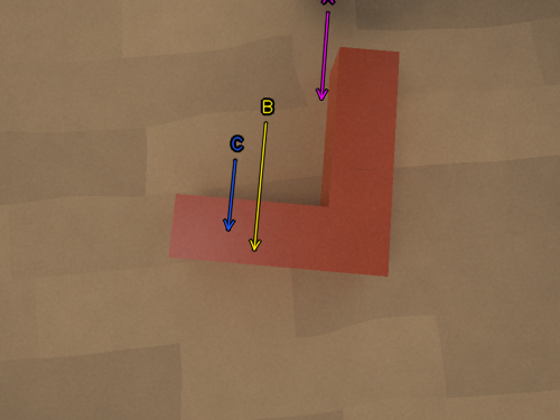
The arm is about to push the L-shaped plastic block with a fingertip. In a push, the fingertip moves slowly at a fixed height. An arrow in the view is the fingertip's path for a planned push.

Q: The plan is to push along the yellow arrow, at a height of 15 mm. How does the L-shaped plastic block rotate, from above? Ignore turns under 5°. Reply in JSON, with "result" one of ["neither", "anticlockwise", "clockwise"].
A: {"result": "anticlockwise"}

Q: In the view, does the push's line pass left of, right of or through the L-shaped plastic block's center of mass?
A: Left of it
